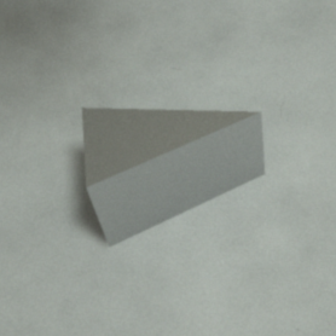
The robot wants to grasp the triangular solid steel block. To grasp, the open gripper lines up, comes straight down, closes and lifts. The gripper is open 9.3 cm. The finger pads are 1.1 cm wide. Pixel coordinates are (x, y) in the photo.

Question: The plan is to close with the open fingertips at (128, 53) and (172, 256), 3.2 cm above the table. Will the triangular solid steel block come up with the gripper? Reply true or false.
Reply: true
